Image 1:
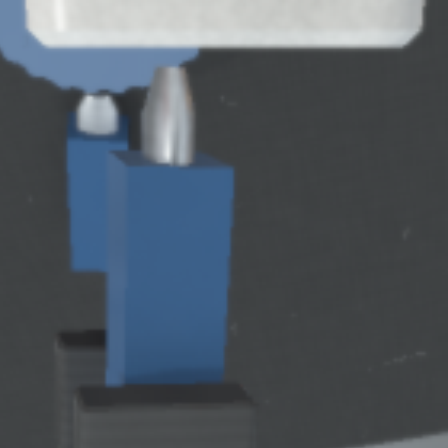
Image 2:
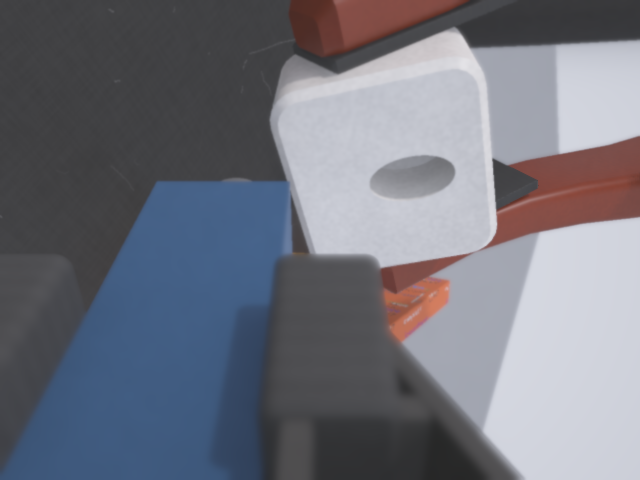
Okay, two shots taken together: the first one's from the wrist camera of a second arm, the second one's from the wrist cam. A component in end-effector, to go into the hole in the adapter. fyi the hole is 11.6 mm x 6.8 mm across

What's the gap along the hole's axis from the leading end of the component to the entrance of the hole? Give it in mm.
3.4 mm
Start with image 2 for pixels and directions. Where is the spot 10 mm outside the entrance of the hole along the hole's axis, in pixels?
[420, 220]
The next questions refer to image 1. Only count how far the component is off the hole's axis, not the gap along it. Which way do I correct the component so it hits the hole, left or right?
right
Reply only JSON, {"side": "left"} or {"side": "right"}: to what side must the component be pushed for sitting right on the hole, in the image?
{"side": "right"}
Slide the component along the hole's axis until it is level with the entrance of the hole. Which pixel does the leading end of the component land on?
[169, 30]
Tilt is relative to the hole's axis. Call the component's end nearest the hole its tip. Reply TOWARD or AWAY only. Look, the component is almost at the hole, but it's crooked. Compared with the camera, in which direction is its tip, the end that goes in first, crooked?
AWAY
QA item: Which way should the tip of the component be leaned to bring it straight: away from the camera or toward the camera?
The tip should be leaned 2° toward the camera.
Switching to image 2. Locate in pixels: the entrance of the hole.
[411, 178]
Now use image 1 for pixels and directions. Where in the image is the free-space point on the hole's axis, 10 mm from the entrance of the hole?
[224, 167]
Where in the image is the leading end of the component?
[170, 66]
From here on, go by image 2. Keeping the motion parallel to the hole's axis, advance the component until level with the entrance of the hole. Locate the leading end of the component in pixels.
[240, 175]
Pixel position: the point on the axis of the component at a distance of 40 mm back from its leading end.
[168, 447]
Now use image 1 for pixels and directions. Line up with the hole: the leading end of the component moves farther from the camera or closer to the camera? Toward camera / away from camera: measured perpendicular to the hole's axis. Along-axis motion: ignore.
closer
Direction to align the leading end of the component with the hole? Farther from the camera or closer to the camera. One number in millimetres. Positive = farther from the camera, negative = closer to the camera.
-22.4
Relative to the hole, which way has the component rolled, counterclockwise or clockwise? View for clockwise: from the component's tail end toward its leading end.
clockwise
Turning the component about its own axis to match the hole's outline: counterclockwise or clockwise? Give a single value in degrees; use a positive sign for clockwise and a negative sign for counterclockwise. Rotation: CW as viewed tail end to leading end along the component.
-13
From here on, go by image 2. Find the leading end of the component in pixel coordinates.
[237, 188]
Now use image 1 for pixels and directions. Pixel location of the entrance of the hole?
[223, 40]
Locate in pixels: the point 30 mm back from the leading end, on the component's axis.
[162, 349]
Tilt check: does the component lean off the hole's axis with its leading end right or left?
right
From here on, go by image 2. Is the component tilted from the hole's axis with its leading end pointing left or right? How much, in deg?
left, 2 deg
